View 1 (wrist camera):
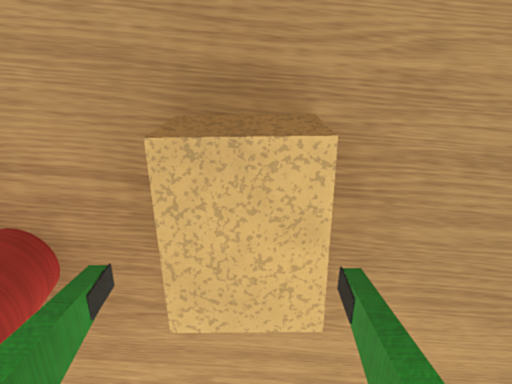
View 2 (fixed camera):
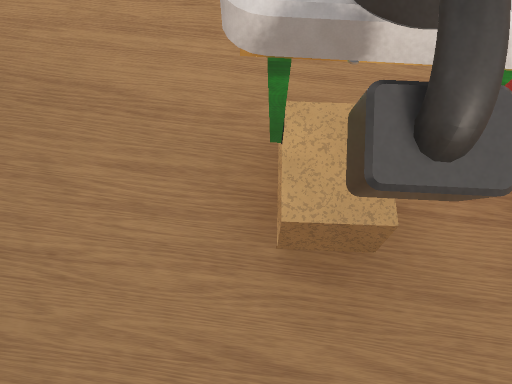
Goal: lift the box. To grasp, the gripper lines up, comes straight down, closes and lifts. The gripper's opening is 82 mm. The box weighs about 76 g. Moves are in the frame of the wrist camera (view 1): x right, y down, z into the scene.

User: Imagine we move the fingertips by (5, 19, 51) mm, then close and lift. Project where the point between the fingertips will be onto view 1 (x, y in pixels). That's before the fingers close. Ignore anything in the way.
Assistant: (245, 288)

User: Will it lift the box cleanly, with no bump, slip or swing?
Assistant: Yes.
